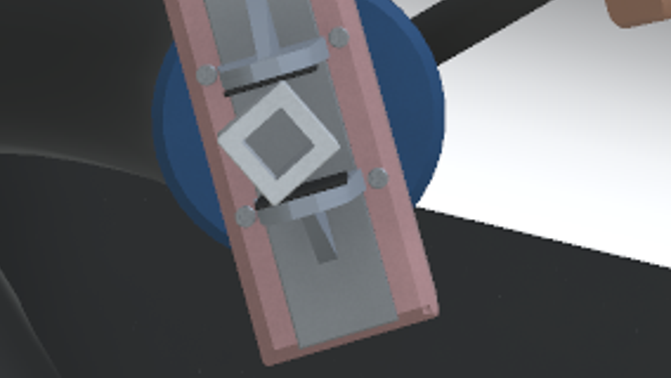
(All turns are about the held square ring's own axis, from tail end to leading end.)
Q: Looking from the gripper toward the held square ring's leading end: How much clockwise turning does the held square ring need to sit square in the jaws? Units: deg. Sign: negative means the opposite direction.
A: -26
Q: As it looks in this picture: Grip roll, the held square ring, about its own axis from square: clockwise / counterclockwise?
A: counterclockwise
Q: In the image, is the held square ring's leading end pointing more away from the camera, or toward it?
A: toward
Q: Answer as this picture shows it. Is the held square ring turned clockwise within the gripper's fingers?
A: no
